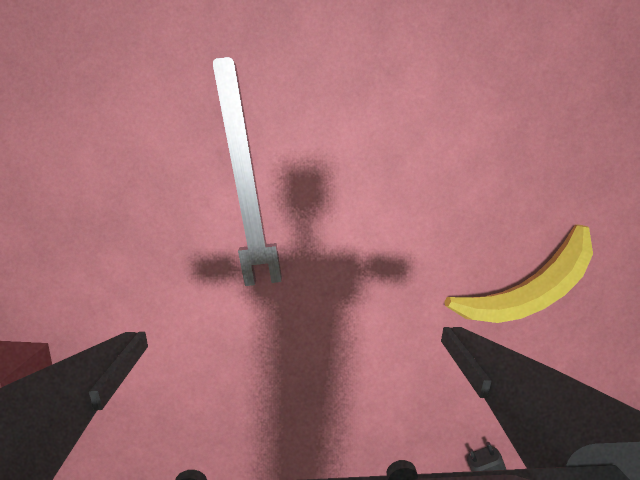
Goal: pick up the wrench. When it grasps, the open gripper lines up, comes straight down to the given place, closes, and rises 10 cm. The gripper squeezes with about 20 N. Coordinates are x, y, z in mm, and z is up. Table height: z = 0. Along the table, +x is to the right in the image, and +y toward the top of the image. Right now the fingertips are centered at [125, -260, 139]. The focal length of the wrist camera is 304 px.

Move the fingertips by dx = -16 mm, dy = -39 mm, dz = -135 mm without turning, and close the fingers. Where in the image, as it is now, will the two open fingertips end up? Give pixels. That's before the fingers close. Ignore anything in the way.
[216, 274] and [343, 274]

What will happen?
It's held firmly, and lifts cleanly.

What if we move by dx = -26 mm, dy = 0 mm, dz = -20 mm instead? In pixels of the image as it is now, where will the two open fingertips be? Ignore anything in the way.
[103, 308] and [358, 306]
